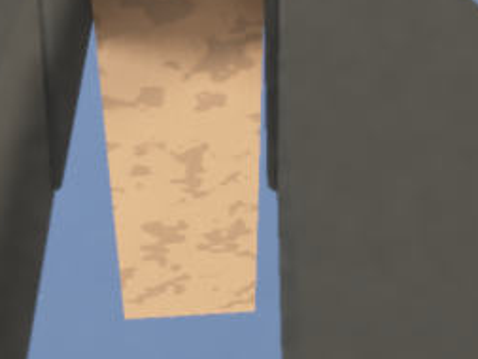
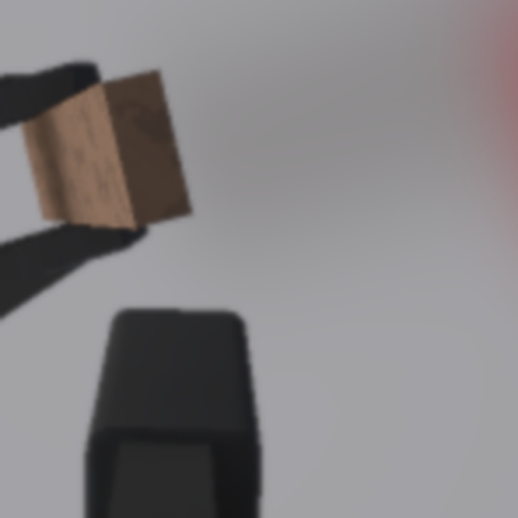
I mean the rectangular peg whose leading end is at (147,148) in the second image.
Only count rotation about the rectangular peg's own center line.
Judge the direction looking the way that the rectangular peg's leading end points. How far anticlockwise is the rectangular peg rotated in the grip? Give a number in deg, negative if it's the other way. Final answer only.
4.0
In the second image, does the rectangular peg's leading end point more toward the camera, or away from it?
toward
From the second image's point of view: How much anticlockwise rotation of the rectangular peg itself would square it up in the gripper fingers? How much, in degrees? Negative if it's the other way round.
4.0
